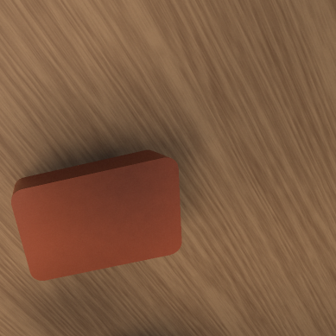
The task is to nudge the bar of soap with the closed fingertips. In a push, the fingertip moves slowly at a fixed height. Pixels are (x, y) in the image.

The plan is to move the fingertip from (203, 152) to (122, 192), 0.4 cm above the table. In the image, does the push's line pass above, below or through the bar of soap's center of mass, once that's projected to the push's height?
Through it

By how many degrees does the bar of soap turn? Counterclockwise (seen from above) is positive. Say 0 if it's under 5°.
0
